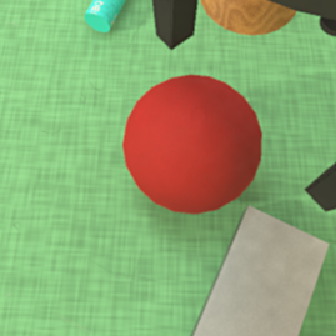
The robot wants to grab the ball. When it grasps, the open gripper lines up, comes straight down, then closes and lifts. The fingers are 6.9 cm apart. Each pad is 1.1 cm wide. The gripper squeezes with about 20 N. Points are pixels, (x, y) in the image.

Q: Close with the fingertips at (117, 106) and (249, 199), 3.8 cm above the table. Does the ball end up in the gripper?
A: Yes
